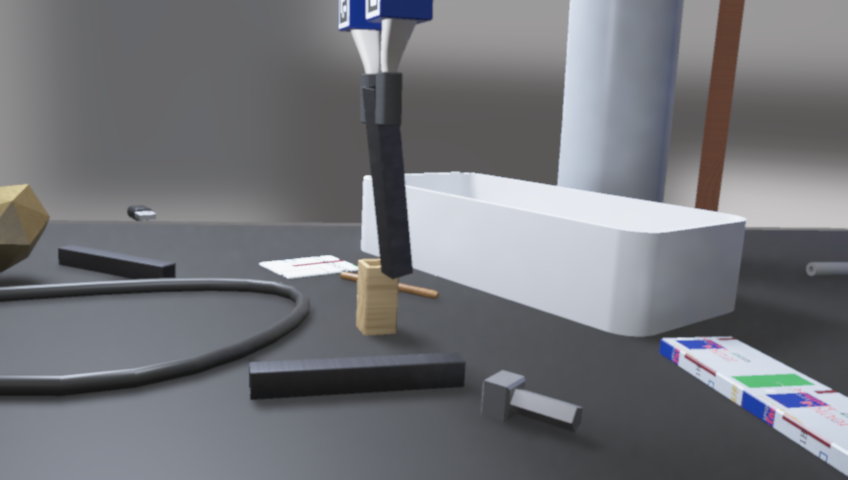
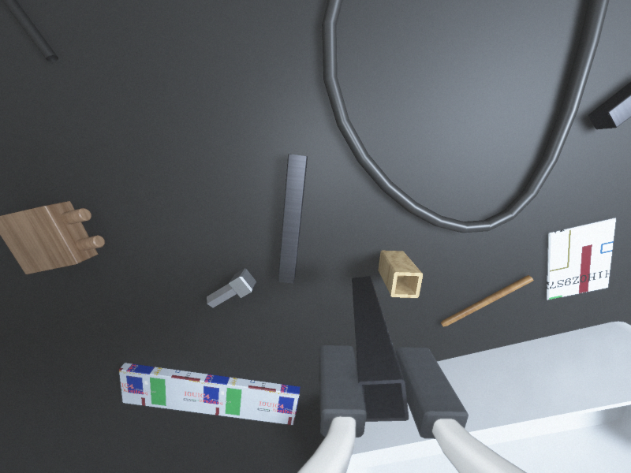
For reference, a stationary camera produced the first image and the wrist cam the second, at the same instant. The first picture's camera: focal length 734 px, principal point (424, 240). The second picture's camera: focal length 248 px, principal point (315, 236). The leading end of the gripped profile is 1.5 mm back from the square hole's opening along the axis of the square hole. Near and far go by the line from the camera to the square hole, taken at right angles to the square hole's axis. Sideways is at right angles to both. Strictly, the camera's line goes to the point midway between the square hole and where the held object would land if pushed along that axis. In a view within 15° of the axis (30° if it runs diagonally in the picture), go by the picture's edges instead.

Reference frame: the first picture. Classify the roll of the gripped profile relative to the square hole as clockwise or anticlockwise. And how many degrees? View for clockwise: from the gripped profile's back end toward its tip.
11° anticlockwise

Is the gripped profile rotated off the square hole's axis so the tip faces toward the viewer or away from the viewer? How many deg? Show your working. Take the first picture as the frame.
If it were straight, the gripped profile would be seen about 76° from end-on
It's seen about 67° from end-on
Its back end leans 76 - 67 = 9° toward the viewer, so its tip points away from the viewer
=> 9° away

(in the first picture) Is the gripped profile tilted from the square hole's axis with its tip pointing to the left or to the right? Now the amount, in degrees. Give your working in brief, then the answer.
Tip at (397, 272)
50 mm back along its center line: (385, 152)
If it were straight, that would be at (402, 148)
The difference has a component of 16.8 px to the left
At about 2.58 px/mm, that's 16.8 / 2.58 = 6.5 mm
Its back end leans asin(6.5 / 50) = 7° that way, so its tip points to the right
=> 7° right

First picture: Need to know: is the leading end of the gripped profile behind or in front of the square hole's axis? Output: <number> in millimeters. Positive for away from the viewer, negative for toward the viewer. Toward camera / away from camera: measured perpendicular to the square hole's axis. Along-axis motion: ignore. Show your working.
The first picture: tip at (397, 272), square hole at (378, 263)
The second picture: tip at (362, 286), square hole at (406, 285)
Let g be the gap along the axis, d the offset away from the first picture's camera, and s the offset to the right in the first picture
s ≈ 7.9 mm
In the first picture it looks -3.5 mm out along the axis: 0.97 g + 0.23 d = -3.5
In the second picture it looks -19.0 mm across the axis (right is positive): 0.57 d - 0.82 s = -19.0
Solving: g = 1.6 mm, d = -22.0 mm
=> -22.0
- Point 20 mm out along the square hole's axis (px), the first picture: (380, 217)
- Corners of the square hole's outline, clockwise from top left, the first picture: (363, 260), (387, 259), (394, 265), (370, 266)
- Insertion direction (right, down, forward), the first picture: [-0.05, 0.98, 0.19]
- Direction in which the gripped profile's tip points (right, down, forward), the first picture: [0.08, 0.93, 0.35]
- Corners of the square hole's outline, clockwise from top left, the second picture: (397, 275), (419, 276), (415, 294), (394, 294)
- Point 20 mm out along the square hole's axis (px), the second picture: (421, 307)
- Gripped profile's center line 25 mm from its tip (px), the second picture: (366, 306)
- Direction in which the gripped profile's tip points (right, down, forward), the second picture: [0.12, -0.14, 0.98]
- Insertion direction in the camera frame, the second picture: [0.02, -0.32, 0.95]
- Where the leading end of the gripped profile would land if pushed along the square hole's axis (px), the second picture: (362, 284)
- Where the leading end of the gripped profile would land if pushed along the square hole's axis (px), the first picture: (397, 276)
